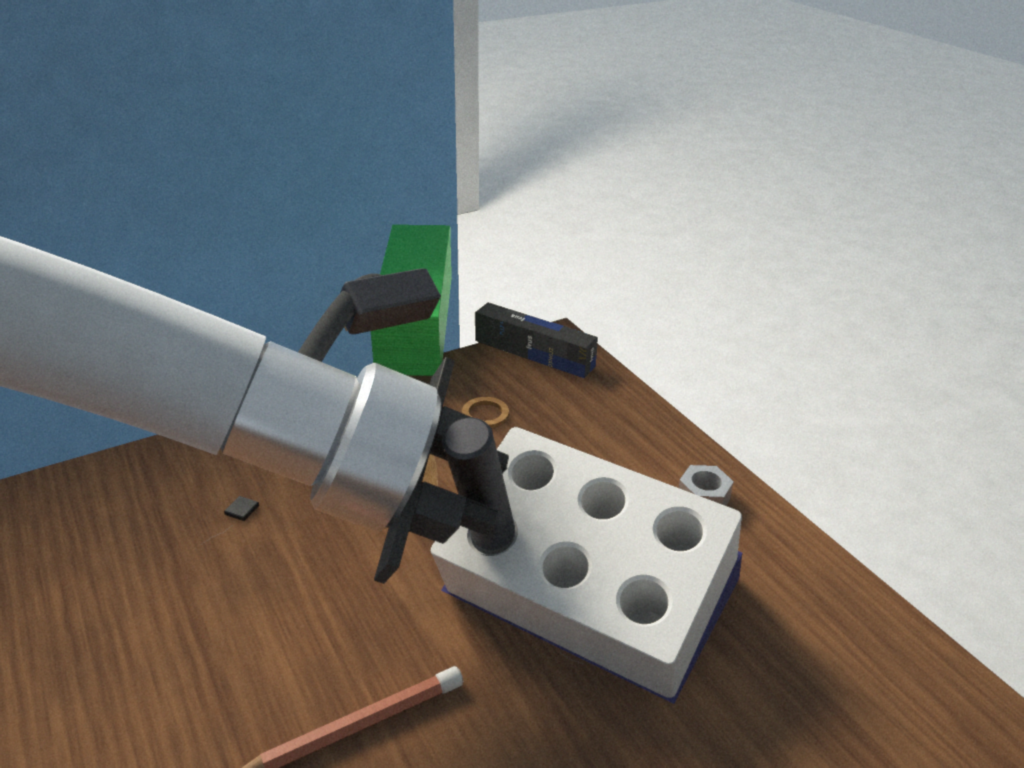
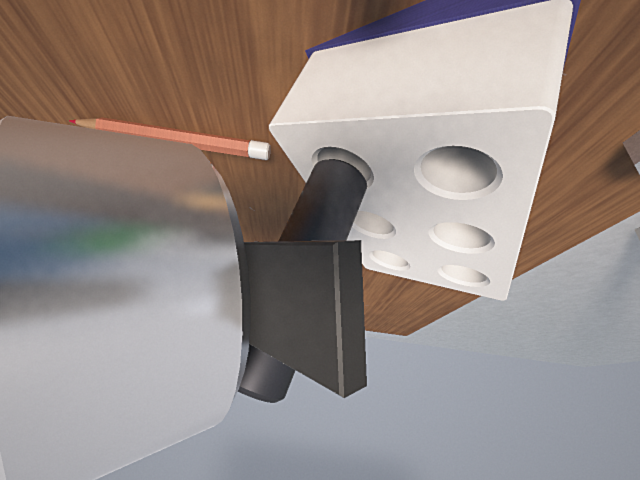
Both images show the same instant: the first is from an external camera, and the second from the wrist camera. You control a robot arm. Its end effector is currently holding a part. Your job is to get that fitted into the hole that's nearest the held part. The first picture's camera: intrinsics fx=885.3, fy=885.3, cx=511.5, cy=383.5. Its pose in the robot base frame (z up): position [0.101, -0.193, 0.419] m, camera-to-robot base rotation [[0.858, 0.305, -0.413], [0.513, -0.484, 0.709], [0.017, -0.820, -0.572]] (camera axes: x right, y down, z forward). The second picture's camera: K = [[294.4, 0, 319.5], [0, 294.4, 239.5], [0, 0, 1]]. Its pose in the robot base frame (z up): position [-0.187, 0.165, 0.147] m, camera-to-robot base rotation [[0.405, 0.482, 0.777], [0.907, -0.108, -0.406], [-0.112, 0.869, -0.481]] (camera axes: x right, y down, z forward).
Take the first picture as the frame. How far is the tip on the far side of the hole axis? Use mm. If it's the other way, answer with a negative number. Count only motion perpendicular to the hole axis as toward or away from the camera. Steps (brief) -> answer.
The first picture: tip at [493, 531], hole at [492, 533]
The second picture: tip at [341, 175], hole at [342, 170]
Let g be the gap along the axis, d the offset away from the first picture's camera, and s the offset to the right in the first picture
s ≈ 0.8 mm
In the first picture it looks 0.4 mm out along the axis: 0.52 g + 0.85 d = 0.4
In the second picture it looks 2.0 mm out along the axis: 0.84 g - 0.54 d + 0.08 s = 2.0
Solving: g = 1.9 mm, d = -0.7 mm
Final answer: -0.7
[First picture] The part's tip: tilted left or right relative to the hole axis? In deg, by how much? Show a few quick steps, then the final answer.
Tip at [493, 531]
50 mm back along its center line: [480, 484]
If it were straight, that would be at [478, 484]
The difference has a component of 1.5 px right
At about 1.87 px/mm, that's 1.5 / 1.87 = 0.8 mm
Its rear end leans asin(0.8 / 50) = 1° that way, so its tip points left
Final answer: Left, 1°
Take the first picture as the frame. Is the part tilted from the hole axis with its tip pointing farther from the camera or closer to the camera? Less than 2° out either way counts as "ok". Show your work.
If it were straight, the part would be seen about 32° from end-on
It's seen about 32° from end-on
Its rear end leans 32 - 32 = 0°
Final answer: ok
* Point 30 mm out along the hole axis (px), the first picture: [483, 505]
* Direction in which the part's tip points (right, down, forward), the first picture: [0.13, 0.64, 0.76]
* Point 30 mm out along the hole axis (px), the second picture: [316, 226]
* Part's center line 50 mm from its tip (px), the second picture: [297, 275]
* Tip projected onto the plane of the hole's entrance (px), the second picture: [342, 172]
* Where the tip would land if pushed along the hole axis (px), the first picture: [494, 533]
